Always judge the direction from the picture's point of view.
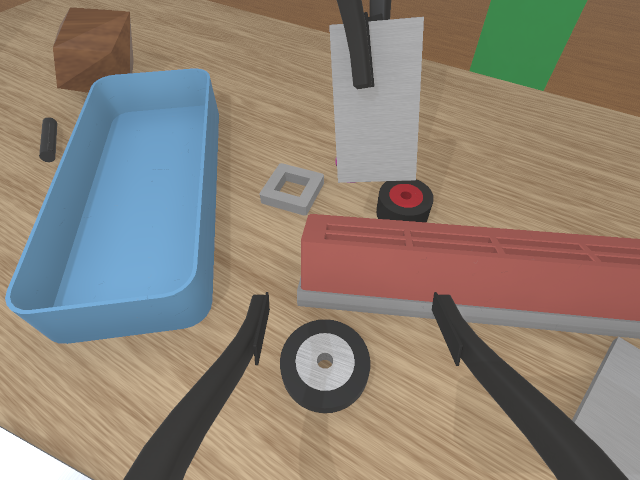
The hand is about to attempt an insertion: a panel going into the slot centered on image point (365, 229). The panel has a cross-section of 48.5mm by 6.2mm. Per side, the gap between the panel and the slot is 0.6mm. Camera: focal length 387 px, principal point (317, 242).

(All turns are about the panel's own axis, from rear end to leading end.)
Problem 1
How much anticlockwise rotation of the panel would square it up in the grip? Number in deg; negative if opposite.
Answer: -31
